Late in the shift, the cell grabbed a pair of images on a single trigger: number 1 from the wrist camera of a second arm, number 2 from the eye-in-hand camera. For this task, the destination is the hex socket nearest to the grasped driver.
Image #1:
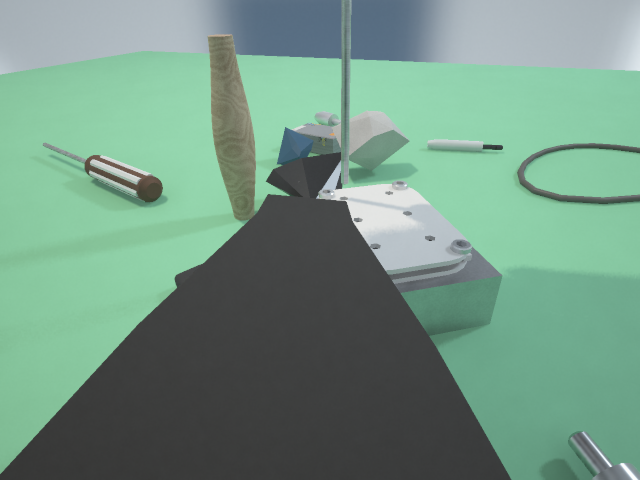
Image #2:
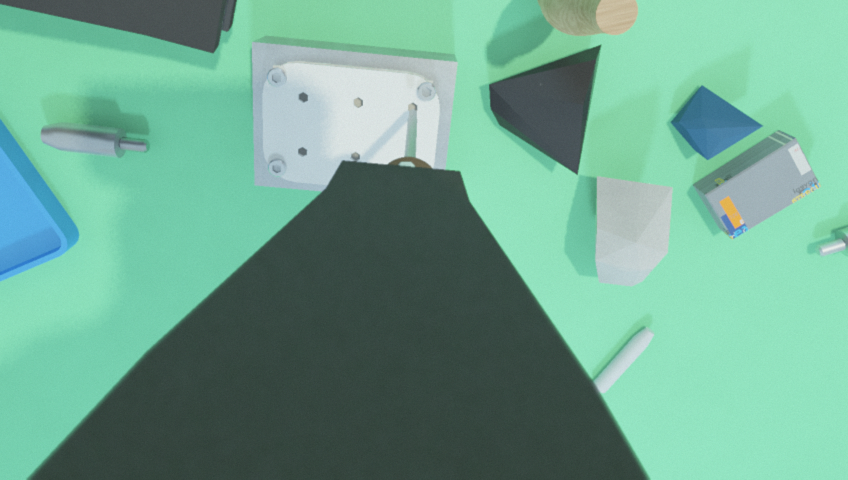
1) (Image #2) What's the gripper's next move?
It's lined up and straight, so push it straight in.
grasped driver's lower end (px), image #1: [344, 183]
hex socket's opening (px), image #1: [343, 198]
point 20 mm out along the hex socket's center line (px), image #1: [344, 153]
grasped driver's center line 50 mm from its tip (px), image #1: [346, 51]
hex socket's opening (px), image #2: [412, 107]
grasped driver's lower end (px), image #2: [412, 113]
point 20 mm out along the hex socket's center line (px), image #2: [411, 120]
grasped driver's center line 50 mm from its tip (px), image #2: [410, 153]
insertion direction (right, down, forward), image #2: [0.00, -0.41, 0.91]
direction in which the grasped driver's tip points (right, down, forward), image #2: [0.00, -0.41, 0.91]
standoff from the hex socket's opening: 6.9 mm
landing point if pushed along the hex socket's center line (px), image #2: [413, 109]
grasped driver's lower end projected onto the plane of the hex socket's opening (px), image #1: [344, 198]
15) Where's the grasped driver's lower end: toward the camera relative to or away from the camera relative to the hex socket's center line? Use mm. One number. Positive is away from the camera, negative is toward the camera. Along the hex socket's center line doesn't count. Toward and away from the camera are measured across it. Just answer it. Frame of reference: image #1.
0.4
